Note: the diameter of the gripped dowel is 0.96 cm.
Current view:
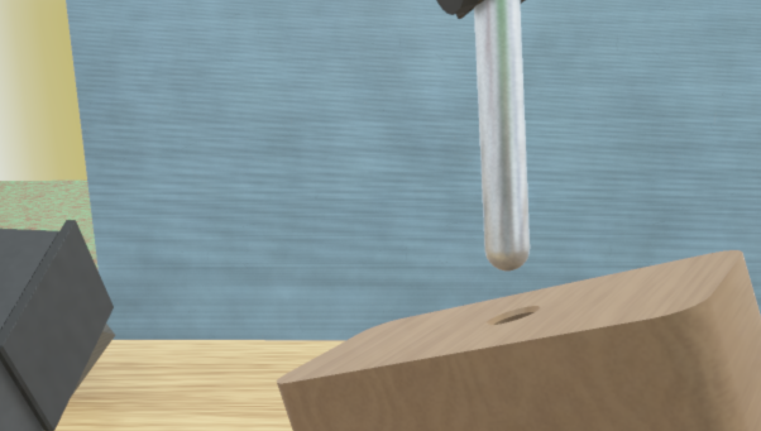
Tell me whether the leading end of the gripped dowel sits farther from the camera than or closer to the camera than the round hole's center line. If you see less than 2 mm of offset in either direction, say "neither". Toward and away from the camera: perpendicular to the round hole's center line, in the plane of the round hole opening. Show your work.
Tip at [508, 270], round hole at [513, 315]
Gap along the axis ≈ 10.7 mm
Pushed straight in, it lands at [523, 318]
Its miss has a component of 5.5 px closer to the camera
Scale that way ≈ 0.87 px/mm
Offset = 5.5 / 0.87 = 6.3 mm
So: Closer
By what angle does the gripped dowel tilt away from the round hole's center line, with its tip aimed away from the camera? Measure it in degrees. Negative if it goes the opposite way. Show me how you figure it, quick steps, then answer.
If it were straight, the gripped dowel would be seen about 82° from end-on
It's seen about 84° from end-on
Its rear end leans 84 - 82 = 2° farther from the camera, so its tip points closer to the camera
So: -2
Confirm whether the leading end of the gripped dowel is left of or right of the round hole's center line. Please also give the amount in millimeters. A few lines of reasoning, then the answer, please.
Tip at [508, 270], round hole at [513, 315]
Gap along the axis ≈ 10.7 mm
Pushed straight in, it lands at [523, 318]
Its miss has a component of 8.7 px right
Scale that way ≈ 4.64 px/mm
Offset = 8.7 / 4.64 = 1.9 mm
So: 1.9 mm right
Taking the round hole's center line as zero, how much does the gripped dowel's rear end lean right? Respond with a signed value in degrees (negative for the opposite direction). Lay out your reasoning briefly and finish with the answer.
Tip at [508, 270]
50 mm back along its center line: [498, 30]
If it were straight, that would be at [437, 41]
The difference has a component of 61.4 px right
At about 4.86 px/mm, that's 61.4 / 4.86 = 12.6 mm
Its rear end leans asin(12.6 / 50) = 15° that way, so its tip points left
So: +15
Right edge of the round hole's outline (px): [535, 308]
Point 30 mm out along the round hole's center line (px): [472, 184]
